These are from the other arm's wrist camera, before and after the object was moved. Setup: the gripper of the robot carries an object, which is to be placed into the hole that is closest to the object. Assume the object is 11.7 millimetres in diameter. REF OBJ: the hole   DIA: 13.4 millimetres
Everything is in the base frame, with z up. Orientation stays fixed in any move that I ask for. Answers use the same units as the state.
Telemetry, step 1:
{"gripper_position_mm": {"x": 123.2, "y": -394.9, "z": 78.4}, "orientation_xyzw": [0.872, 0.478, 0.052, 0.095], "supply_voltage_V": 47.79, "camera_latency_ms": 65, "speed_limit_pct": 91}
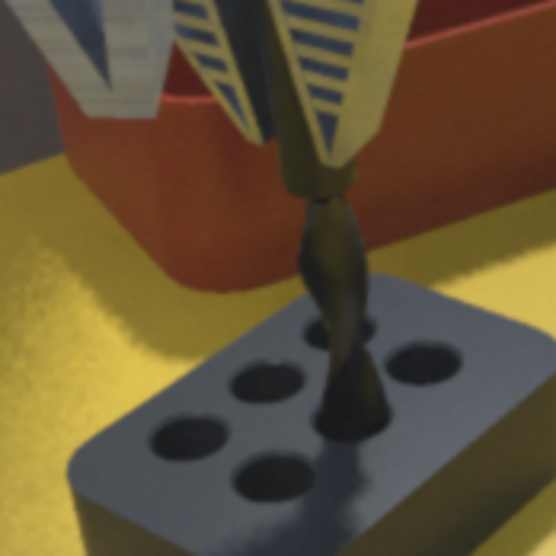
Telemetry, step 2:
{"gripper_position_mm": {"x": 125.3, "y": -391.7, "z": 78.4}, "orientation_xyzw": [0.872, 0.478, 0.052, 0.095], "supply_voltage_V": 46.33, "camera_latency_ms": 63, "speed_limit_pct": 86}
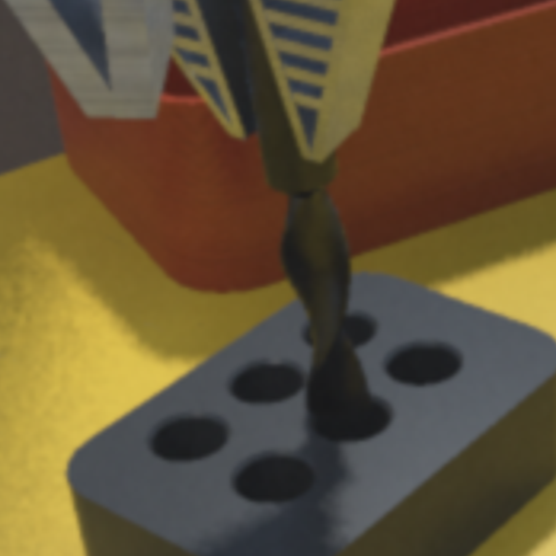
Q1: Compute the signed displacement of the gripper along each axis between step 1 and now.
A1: {"x": 2.1, "y": 3.2, "z": 0.0}
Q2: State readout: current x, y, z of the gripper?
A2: {"x": 125.3, "y": -391.7, "z": 78.4}
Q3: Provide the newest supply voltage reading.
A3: 46.33 V
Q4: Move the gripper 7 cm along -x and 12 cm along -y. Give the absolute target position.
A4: {"x": 55.3, "y": -511.7, "z": 78.4}
